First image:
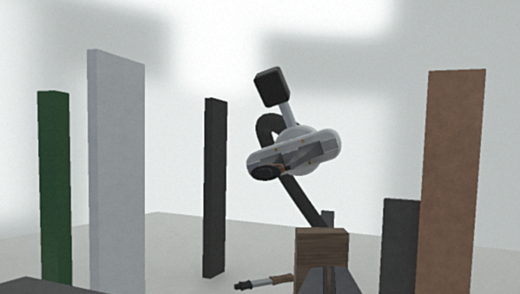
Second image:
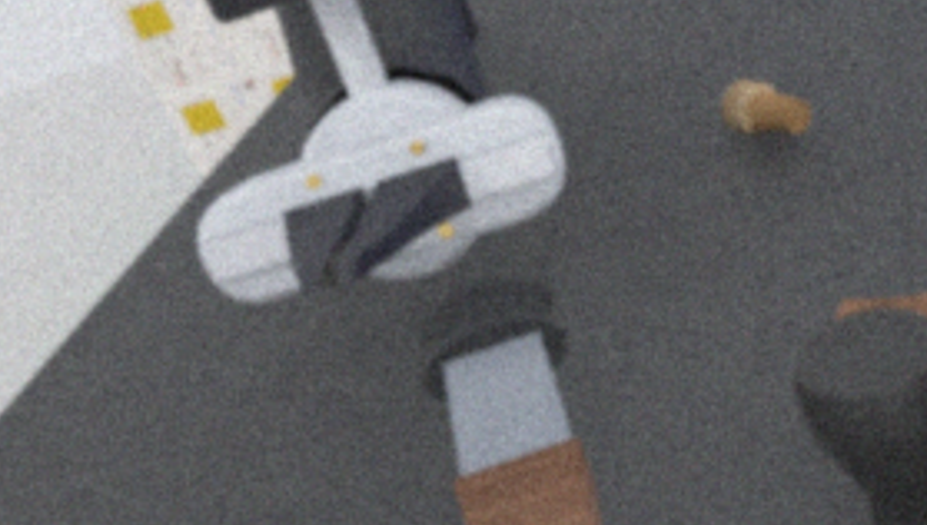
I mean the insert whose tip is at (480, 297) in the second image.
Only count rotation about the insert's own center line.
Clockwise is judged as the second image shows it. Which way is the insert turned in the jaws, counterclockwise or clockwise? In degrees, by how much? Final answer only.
Counterclockwise, 16 deg

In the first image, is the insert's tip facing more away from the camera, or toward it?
Toward

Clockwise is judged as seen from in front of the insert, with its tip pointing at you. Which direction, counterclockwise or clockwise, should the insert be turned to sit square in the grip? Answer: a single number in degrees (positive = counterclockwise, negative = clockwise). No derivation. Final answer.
16
